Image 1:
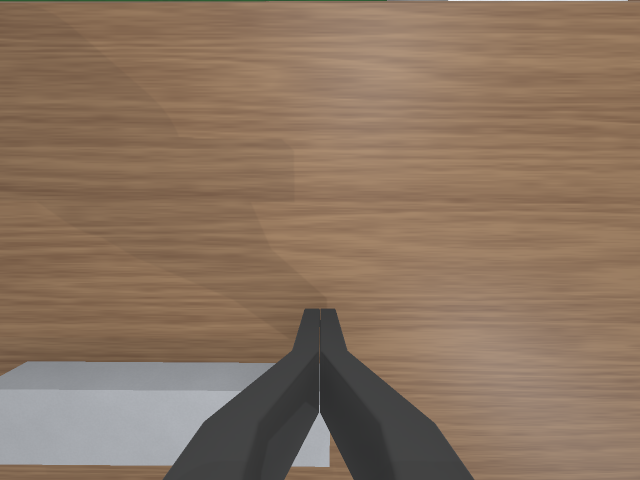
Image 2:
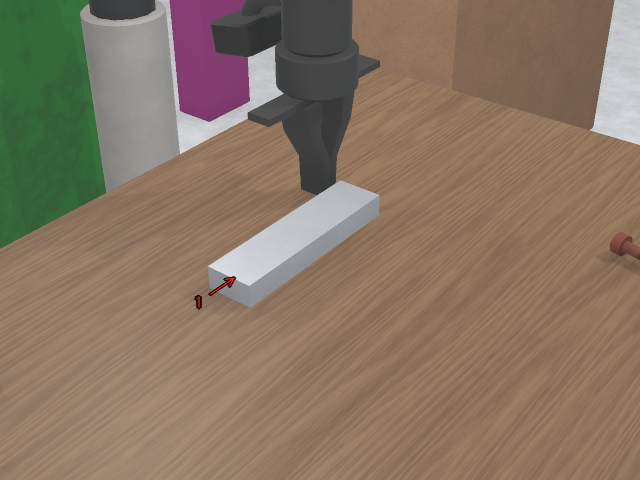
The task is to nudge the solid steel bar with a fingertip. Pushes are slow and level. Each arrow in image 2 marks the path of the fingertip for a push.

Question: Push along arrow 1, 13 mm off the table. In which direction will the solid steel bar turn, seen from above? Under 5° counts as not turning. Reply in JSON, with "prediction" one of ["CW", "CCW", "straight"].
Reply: {"prediction": "straight"}

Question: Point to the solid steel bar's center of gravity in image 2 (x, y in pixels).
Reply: [298, 239]
